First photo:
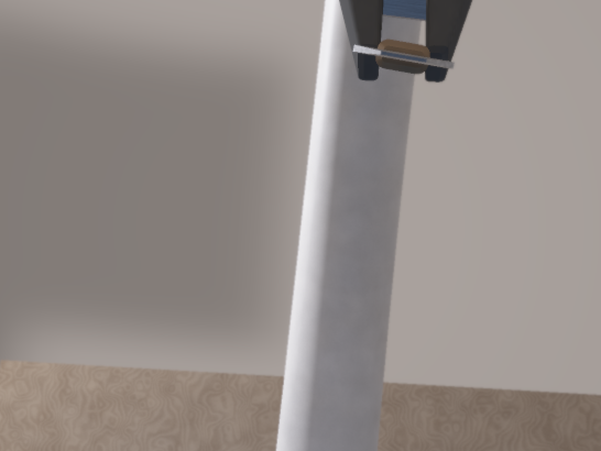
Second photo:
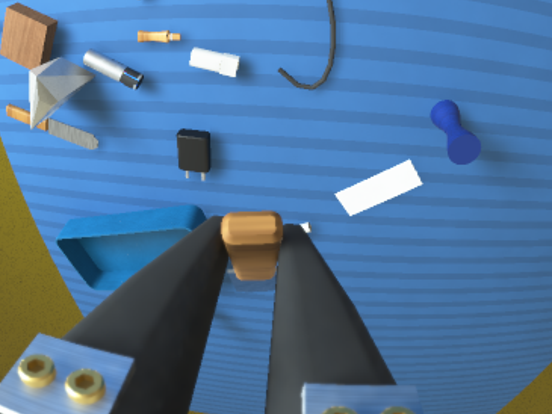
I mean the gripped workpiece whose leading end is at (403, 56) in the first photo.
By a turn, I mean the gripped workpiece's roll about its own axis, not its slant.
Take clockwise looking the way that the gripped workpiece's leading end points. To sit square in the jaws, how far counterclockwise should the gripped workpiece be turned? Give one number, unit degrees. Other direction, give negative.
-9
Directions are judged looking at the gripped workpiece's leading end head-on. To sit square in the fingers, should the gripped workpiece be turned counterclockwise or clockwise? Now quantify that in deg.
9 degrees counterclockwise
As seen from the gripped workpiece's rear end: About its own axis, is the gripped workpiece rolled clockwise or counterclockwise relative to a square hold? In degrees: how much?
9 degrees counterclockwise
